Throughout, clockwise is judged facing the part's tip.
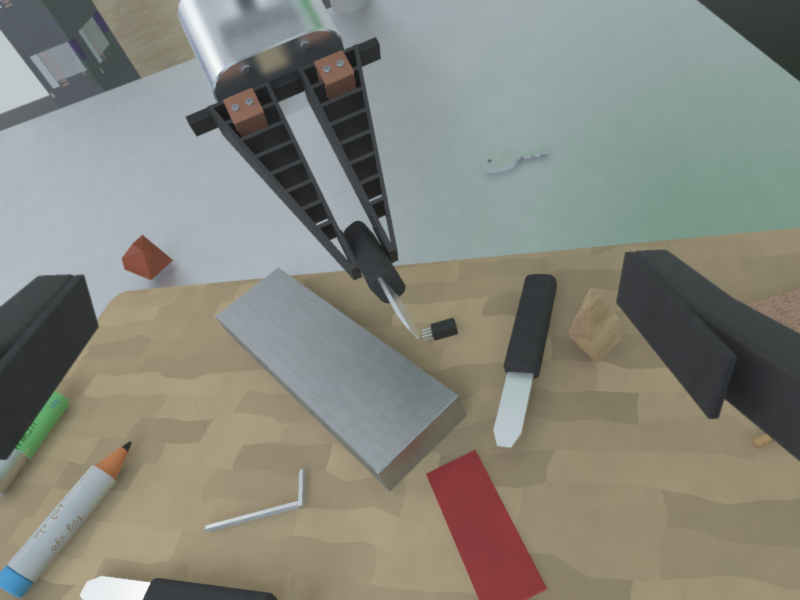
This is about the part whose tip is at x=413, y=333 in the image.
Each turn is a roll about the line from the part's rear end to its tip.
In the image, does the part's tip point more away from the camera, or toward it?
Toward
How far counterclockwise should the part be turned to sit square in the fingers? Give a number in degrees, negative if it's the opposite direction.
-19
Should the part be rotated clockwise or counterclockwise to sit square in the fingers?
Clockwise
